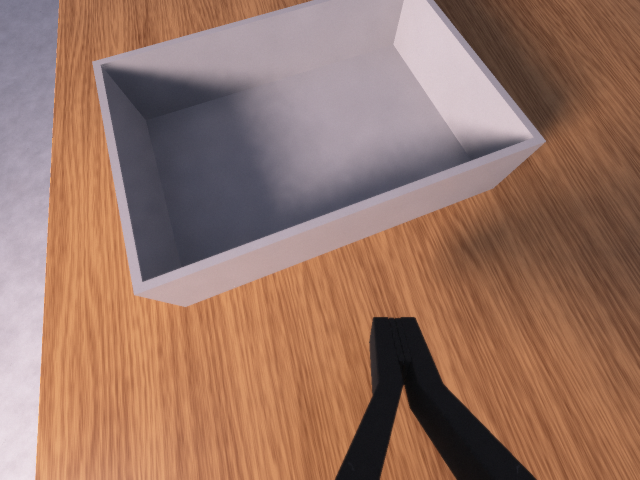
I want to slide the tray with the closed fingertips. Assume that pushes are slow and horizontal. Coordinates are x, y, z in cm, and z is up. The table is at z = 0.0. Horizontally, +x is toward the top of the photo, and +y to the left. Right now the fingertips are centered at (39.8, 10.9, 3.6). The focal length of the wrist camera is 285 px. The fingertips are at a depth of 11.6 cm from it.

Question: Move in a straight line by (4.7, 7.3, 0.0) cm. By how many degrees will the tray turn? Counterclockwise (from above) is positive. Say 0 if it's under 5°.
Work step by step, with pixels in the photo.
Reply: The push goes from (391, 330) to (225, 224).
In the photo, it goes mostly left.
The center of mass is at (306, 138). Projected to the push's height, it's at (304, 111).
The push's line passes below the center of mass.
Pushing left, below the center of mass, turns it clockwise.
Answer: -14
